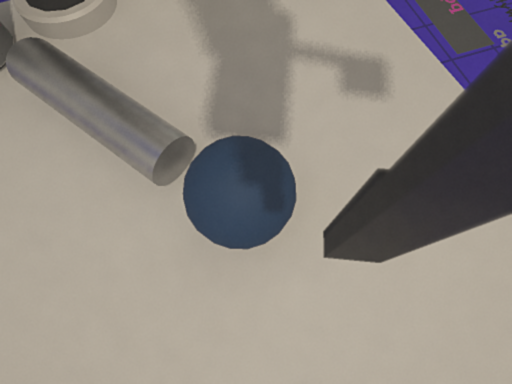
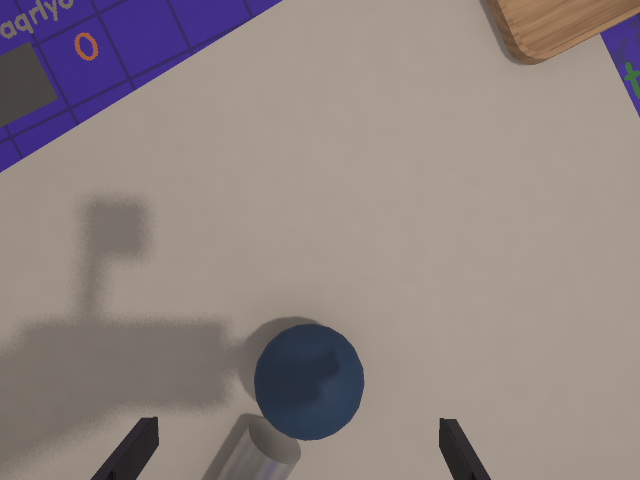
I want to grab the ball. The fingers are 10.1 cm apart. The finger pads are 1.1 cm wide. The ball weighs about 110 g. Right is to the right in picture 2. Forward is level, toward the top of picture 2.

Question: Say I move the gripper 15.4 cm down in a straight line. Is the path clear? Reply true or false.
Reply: false
